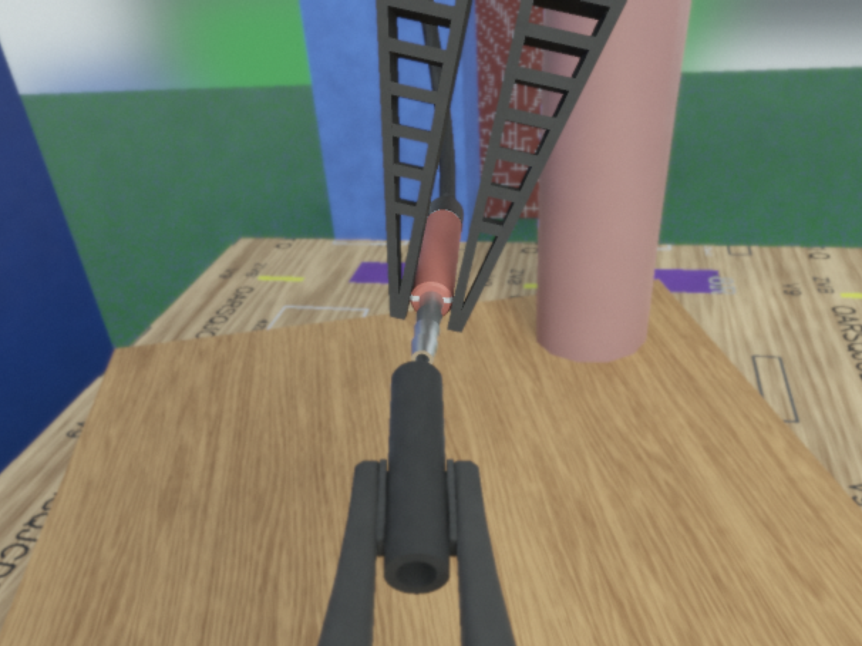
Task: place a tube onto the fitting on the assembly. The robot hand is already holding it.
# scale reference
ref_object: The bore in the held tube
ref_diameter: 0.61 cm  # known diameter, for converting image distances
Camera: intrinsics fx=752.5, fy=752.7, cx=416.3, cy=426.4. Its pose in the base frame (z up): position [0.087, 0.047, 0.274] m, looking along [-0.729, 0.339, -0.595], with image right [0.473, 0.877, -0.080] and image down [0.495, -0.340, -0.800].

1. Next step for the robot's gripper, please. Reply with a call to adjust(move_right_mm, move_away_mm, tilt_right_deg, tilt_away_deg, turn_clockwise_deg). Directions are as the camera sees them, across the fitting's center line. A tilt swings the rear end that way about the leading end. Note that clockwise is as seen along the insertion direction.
adjust(0.4, 1.6, -6, 0, 0)
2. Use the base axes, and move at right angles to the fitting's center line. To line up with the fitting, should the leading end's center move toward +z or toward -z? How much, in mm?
-z, 1.7 mm
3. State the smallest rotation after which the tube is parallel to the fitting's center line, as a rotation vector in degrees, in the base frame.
[-1, -1, -6]
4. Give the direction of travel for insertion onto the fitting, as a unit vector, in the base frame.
[-0.82, 0.56, 0.07]
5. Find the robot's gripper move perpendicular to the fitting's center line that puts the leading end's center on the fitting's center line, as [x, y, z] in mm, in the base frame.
[-0.1, 0.1, -1.7]
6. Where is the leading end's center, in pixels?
(416, 380)
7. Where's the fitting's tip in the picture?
(422, 359)
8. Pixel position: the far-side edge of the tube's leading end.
(413, 399)
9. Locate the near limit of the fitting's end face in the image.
(423, 350)
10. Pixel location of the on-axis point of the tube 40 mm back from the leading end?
(416, 543)
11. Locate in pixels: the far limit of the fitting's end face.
(420, 368)
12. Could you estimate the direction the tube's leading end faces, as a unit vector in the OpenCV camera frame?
[0.00, -0.67, 0.74]
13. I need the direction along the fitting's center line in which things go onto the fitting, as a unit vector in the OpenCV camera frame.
[0.10, -0.66, 0.75]
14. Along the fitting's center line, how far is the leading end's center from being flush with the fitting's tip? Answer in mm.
9.0 mm
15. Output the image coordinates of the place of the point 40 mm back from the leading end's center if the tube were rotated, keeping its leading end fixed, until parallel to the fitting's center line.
(390, 540)
